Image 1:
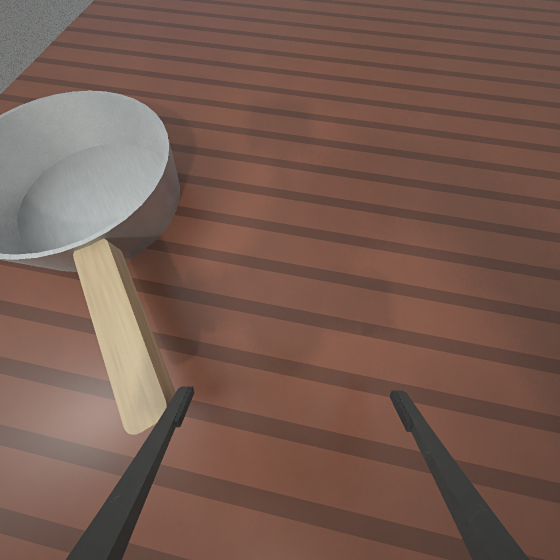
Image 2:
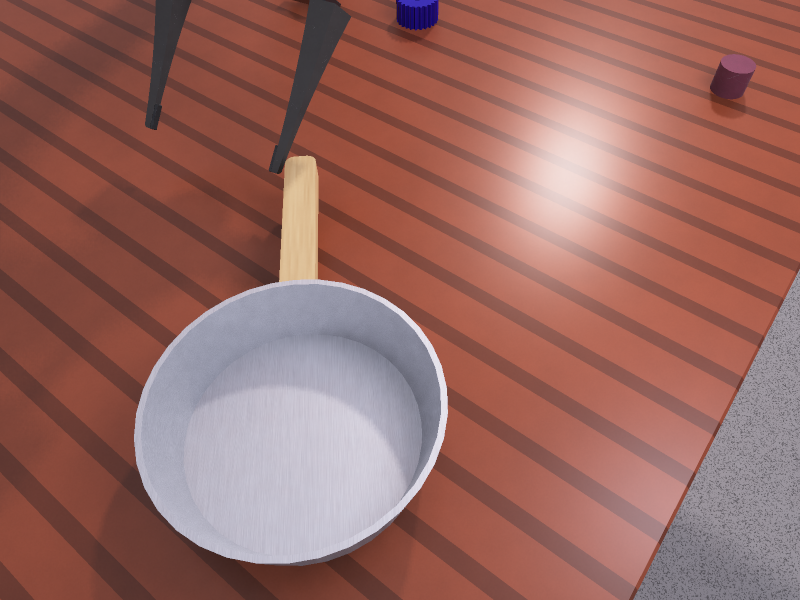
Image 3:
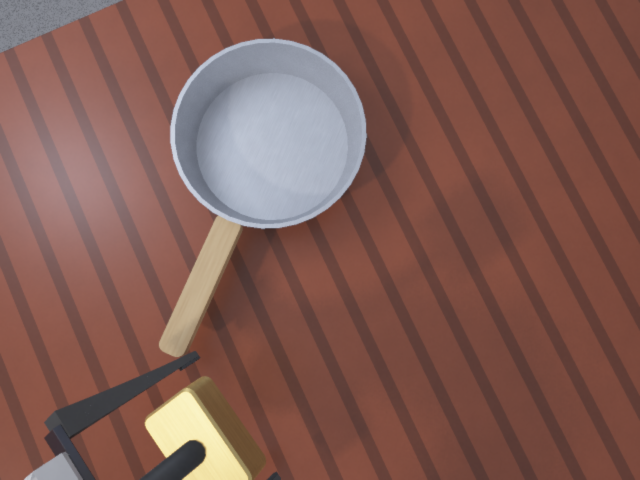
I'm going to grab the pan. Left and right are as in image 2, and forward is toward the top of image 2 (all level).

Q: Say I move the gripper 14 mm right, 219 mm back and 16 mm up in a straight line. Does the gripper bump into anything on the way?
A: Yes.
